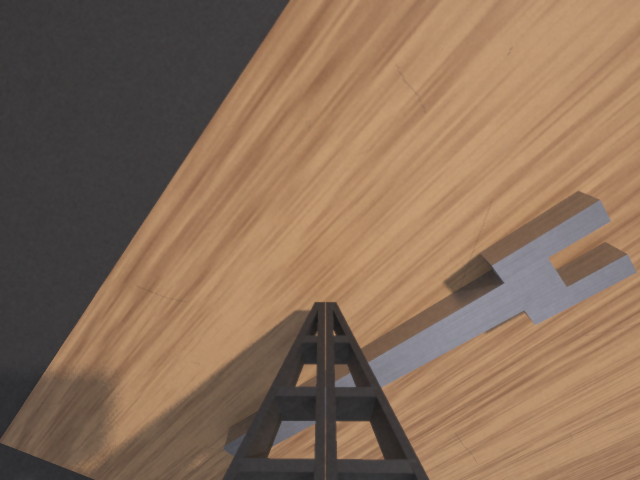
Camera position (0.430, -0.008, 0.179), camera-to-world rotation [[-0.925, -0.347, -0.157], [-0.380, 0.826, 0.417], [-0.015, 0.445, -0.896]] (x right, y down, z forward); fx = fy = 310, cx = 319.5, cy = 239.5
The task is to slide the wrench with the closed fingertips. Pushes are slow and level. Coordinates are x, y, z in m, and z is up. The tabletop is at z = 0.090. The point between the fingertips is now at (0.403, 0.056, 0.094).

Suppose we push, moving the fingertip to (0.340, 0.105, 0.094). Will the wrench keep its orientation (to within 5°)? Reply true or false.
false
